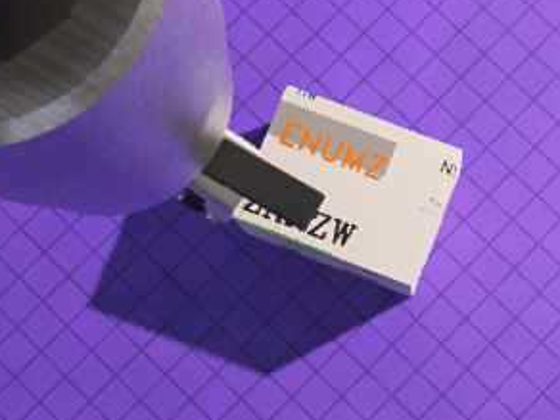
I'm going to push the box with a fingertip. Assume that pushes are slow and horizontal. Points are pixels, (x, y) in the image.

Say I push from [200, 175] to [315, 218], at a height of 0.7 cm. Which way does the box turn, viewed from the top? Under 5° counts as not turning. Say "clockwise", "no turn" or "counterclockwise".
counterclockwise
